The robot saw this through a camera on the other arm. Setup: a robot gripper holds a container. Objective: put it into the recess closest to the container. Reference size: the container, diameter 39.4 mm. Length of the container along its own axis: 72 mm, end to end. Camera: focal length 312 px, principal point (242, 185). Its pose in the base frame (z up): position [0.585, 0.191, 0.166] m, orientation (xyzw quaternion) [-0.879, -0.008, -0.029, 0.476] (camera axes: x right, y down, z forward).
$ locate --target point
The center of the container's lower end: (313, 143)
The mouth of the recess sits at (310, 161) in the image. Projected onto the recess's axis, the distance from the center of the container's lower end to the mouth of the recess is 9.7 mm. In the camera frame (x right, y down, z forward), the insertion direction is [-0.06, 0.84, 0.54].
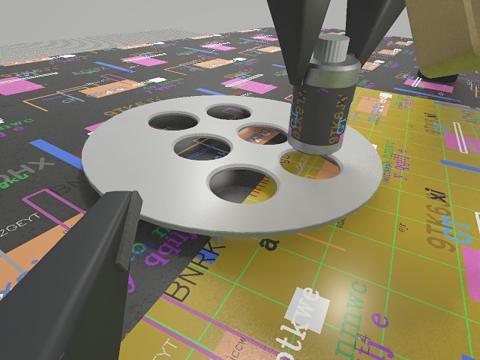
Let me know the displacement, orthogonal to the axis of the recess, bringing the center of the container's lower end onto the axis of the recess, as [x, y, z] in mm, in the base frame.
[-3.2, -11.0, 0.0]
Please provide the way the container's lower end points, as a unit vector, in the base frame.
[0.04, 0.06, -1.00]
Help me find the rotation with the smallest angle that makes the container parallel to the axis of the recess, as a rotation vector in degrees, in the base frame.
[-4, 2, 0]
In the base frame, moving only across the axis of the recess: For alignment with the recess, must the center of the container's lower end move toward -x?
Yes
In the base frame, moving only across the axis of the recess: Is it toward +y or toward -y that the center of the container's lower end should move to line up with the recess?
-y
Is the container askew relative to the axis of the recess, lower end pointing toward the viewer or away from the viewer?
Away
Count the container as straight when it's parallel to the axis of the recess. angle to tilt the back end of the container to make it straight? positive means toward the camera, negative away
-4°
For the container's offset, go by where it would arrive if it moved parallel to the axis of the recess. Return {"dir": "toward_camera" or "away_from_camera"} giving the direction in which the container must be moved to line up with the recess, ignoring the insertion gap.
{"dir": "toward_camera"}
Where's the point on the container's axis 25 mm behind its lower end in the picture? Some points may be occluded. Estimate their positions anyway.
(319, 111)
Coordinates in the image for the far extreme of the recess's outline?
(312, 149)
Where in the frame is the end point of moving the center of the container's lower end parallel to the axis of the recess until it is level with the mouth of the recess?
(311, 155)
